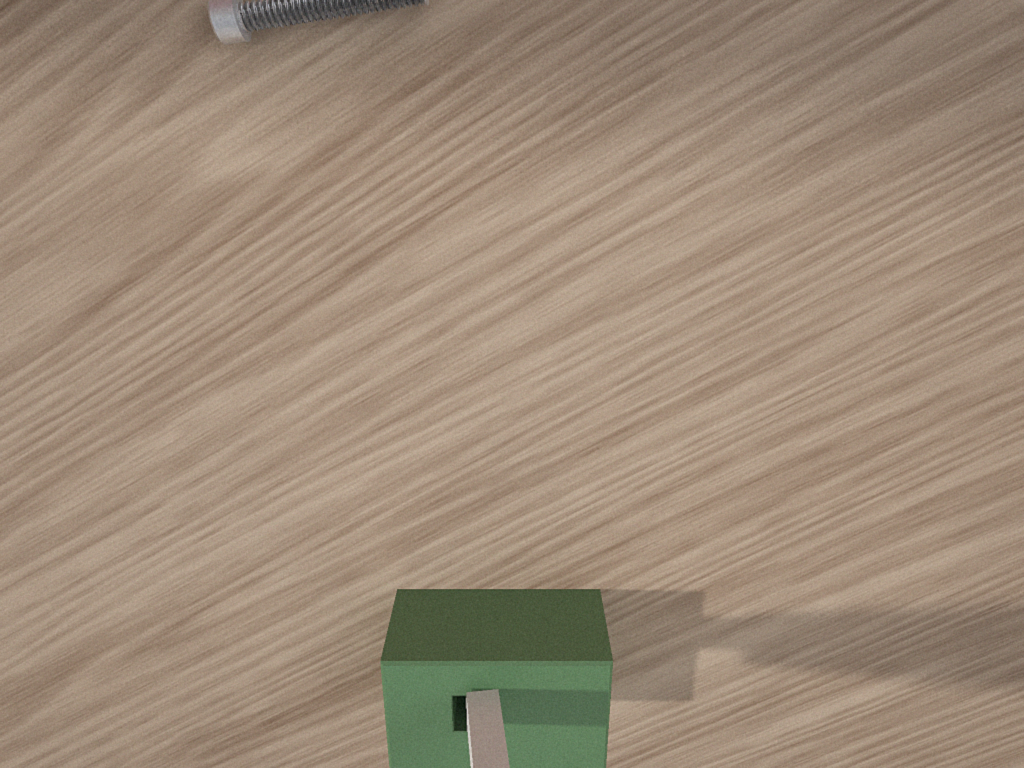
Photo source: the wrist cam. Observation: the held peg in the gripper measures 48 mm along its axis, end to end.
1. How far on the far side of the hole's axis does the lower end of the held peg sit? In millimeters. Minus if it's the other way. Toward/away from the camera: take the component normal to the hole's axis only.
-2.1

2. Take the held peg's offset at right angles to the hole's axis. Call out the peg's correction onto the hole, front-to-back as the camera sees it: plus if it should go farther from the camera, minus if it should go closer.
+2.1 mm

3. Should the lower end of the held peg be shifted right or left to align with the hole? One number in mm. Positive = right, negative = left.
-2.2

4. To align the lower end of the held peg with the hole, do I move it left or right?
left

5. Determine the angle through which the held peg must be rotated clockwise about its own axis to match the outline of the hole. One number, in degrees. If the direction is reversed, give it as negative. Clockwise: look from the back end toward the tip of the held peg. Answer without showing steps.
0

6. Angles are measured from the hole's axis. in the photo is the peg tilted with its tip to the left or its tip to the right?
left

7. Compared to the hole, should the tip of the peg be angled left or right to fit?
Right.
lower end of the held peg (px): [482, 708]
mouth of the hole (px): [469, 714]
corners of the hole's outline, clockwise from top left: [452, 696], [485, 696], [486, 731], [453, 731]
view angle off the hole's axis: 46°

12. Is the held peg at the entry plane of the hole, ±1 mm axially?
yes
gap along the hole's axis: 0.5 mm
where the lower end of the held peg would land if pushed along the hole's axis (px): [482, 705]
